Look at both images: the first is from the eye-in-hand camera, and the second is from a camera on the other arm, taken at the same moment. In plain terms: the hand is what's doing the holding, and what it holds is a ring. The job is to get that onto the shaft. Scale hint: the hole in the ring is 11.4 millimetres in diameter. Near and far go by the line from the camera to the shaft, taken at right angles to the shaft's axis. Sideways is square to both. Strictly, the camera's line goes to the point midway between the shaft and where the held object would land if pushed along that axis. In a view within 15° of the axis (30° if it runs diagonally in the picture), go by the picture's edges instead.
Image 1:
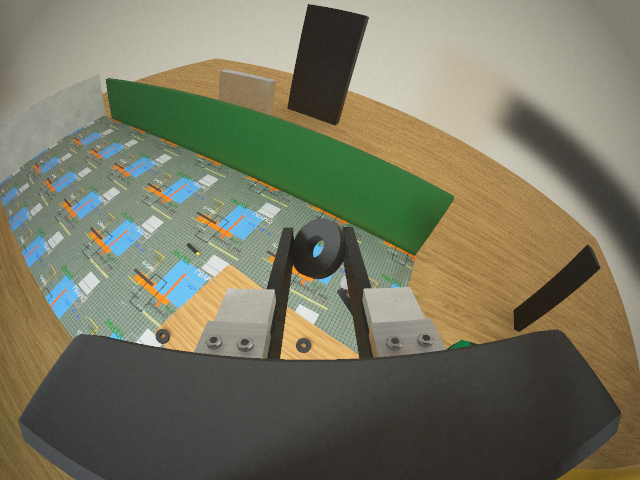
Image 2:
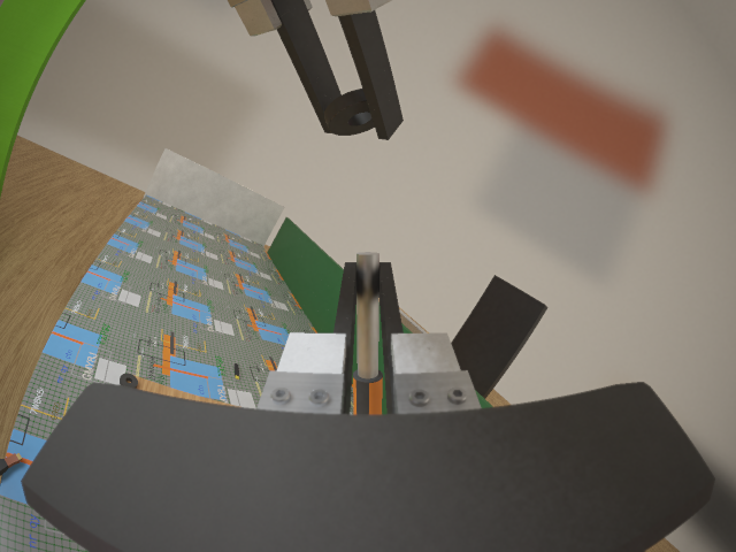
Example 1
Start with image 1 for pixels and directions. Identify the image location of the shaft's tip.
x=347, y=282
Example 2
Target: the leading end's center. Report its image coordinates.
x=322, y=250
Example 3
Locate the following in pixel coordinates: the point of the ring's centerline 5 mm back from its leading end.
x=316, y=247
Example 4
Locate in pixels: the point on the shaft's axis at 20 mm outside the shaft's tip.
x=343, y=274
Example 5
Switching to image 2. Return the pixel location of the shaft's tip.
x=367, y=253
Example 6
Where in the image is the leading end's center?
x=360, y=119
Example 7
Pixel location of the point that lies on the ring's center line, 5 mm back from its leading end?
x=356, y=110
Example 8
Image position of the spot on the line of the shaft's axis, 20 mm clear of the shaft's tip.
x=367, y=208
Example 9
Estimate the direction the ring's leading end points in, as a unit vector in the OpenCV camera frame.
[0.32, 0.95, 0.02]
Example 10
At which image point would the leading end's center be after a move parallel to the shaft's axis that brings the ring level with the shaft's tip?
x=360, y=252
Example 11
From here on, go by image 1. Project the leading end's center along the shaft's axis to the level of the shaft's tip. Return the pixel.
x=341, y=282
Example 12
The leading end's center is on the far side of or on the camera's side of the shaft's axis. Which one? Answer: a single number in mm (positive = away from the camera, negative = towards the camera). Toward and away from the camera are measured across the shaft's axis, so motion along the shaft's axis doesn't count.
2.4
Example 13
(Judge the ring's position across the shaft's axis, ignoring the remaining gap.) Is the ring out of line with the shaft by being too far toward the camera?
No
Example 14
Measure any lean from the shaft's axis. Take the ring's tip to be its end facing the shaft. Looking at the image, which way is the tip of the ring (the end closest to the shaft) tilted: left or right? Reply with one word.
right
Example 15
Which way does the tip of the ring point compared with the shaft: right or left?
Right
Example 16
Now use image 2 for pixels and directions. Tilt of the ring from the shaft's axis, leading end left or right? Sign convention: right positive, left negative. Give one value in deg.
19
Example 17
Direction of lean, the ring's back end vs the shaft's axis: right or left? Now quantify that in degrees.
19° left
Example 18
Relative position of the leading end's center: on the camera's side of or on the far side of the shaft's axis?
far side
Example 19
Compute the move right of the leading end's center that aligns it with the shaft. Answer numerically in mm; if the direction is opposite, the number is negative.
3.4
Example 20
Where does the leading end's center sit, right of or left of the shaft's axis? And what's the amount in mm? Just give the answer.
3.4 mm left
